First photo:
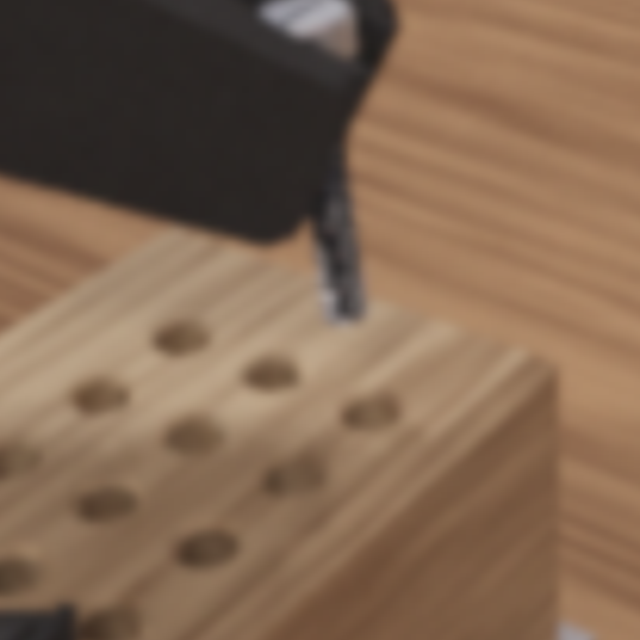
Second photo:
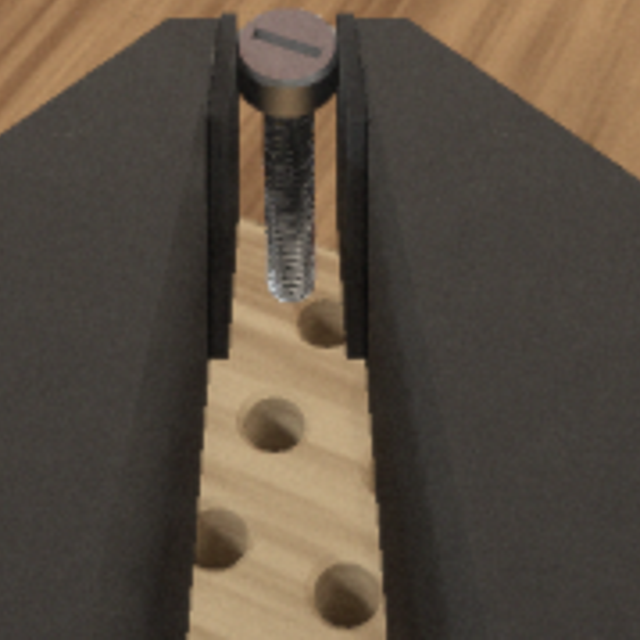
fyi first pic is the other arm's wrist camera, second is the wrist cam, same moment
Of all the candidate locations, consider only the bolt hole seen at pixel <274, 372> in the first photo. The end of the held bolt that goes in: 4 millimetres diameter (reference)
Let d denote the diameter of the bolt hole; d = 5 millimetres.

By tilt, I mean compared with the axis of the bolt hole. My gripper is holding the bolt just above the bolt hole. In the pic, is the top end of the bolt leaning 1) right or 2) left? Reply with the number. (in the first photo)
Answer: 2
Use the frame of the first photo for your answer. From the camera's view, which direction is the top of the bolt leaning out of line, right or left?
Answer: Left
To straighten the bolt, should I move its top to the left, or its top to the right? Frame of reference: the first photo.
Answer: Top to the right
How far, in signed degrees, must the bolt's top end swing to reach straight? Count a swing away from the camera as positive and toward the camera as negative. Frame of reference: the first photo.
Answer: -2°
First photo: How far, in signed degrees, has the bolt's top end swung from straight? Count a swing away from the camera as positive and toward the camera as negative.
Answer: +2°
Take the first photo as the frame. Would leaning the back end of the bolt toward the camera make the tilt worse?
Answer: No
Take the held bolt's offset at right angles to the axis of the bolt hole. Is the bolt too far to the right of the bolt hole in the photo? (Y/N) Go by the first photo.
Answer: Y
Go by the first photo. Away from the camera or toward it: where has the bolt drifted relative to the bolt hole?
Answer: Toward it
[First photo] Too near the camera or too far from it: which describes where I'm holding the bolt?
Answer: Too near the camera.
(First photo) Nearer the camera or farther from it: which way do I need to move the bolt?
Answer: Farther from it.
